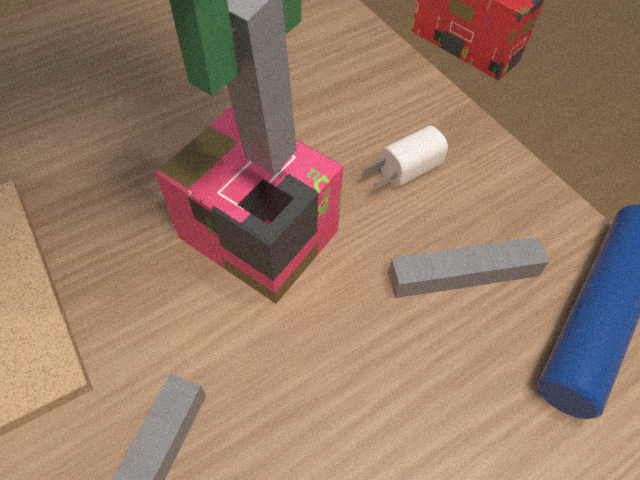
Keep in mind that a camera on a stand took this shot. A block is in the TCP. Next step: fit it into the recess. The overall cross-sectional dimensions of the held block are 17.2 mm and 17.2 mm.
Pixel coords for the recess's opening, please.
(265, 201)
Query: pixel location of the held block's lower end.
(271, 154)
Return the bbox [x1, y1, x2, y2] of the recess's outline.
[236, 178, 294, 225]
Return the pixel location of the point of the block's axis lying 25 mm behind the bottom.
(265, 119)
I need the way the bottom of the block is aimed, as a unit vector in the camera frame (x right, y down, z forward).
[0.02, 0.44, 0.90]
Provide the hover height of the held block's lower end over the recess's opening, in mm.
27.3 mm
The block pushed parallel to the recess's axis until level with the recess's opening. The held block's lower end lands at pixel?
(274, 190)
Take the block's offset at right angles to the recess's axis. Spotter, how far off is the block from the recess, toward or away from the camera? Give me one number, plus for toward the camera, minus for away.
-6.6 mm
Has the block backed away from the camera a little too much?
Yes
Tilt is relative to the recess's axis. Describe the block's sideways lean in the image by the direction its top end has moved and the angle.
Left, 3°
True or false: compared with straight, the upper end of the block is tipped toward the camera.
True
